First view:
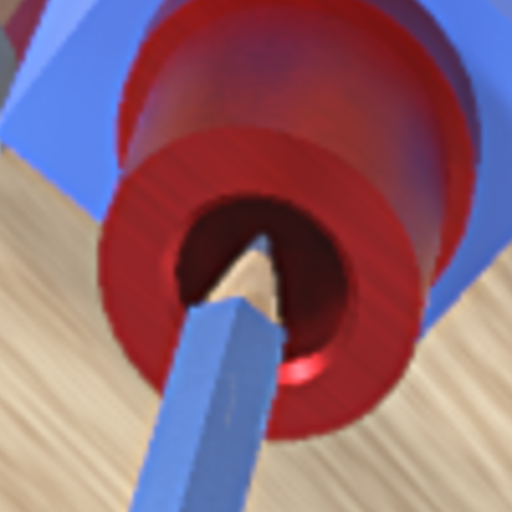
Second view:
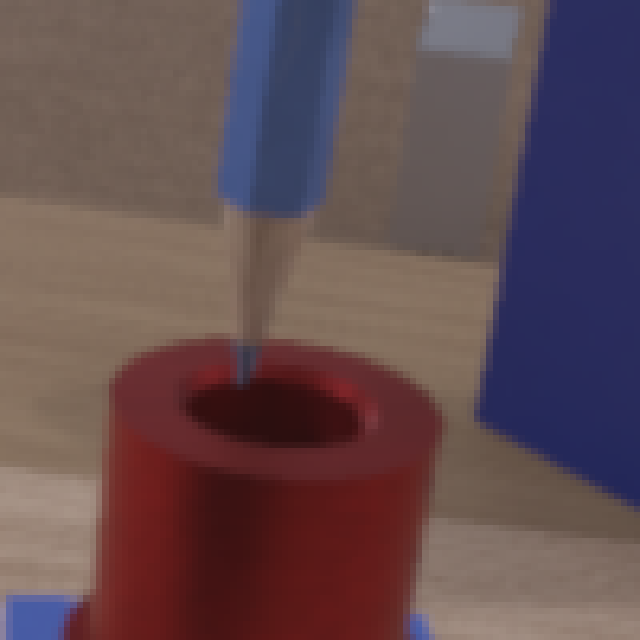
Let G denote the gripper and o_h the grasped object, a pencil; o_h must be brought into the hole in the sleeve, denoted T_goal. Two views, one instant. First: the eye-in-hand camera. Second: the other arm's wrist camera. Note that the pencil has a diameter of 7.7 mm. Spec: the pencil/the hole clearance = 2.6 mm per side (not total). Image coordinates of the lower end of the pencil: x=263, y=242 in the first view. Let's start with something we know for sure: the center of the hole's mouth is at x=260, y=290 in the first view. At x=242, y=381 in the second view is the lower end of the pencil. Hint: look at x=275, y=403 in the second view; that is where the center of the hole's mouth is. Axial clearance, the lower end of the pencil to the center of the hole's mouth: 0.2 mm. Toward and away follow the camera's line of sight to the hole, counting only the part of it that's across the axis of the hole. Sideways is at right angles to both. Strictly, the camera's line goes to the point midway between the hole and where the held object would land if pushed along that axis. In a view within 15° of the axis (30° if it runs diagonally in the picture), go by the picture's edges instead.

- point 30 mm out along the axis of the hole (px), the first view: x=202, y=499
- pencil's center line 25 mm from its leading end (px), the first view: x=211, y=425
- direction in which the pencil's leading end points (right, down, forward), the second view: [-0.08, 0.84, 0.54]
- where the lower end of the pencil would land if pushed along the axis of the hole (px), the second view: x=242, y=383
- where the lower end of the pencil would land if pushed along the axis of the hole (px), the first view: x=263, y=240
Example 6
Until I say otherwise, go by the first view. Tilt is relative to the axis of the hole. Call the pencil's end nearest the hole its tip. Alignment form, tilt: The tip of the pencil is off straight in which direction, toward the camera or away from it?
The tip is off straight by 2.3° toward the camera.
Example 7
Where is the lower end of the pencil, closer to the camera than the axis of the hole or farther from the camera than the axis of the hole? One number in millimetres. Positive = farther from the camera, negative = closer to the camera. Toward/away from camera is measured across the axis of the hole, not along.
-3.8
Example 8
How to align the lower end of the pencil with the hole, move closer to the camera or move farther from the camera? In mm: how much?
farther, 3.8 mm
